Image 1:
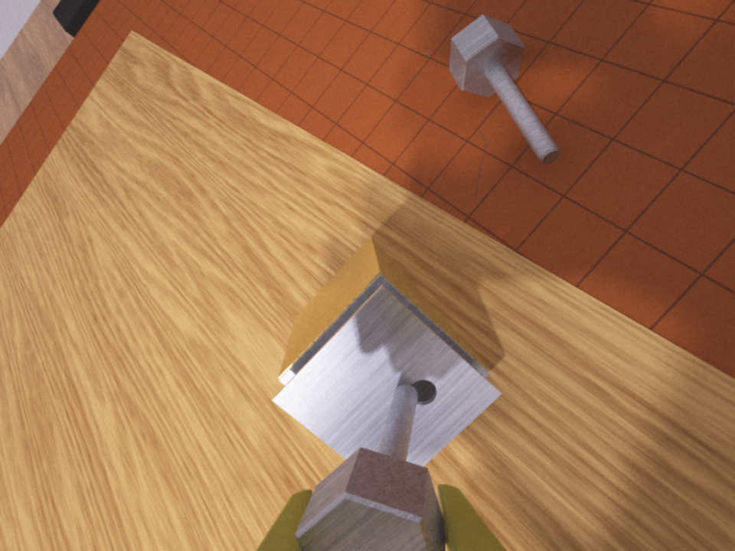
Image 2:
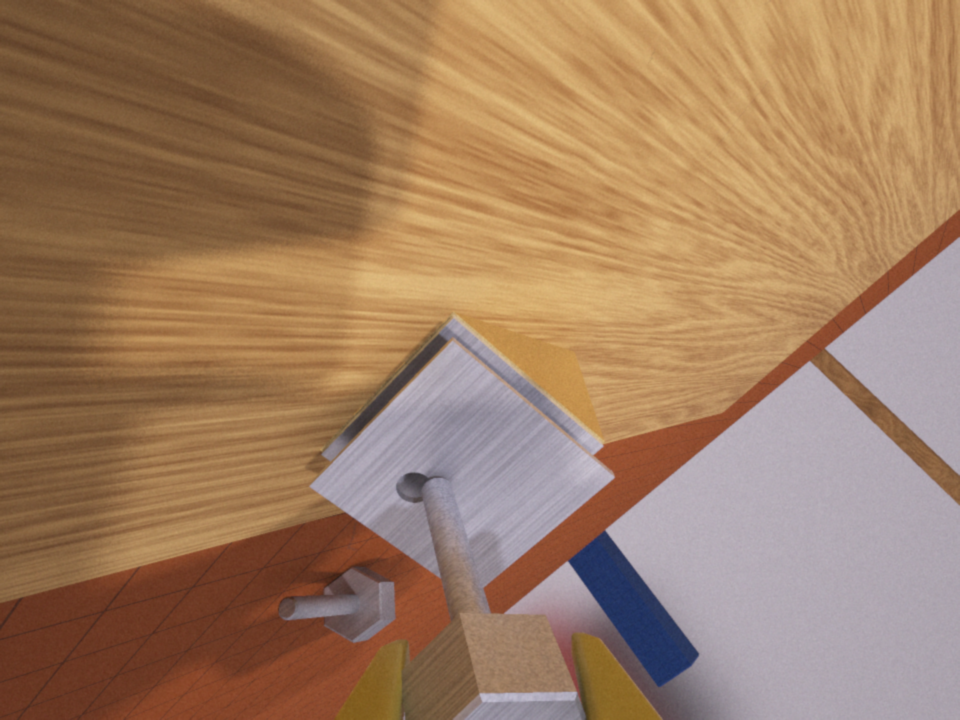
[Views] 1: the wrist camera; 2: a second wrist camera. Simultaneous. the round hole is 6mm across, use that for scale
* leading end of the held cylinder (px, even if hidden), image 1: [406, 394]
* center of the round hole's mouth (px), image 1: [423, 392]
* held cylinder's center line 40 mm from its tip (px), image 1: [375, 526]
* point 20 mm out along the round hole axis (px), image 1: [436, 445]
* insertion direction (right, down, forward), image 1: [0.00, -0.24, 0.97]
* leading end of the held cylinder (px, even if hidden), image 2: [436, 489]
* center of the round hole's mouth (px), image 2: [414, 487]
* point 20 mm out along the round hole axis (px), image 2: [403, 574]
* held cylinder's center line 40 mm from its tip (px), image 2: [494, 704]
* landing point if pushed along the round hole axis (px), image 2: [436, 487]
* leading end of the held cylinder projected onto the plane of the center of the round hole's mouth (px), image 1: [406, 392]
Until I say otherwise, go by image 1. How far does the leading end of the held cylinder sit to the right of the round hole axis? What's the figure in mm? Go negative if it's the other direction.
-3.5
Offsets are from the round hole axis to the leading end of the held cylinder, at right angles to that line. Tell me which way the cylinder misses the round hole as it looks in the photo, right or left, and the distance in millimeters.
Left, 3.5 millimeters
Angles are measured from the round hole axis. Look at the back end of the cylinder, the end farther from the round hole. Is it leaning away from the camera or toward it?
Toward it
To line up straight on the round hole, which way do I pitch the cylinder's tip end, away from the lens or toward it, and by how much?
Toward the lens, 3°
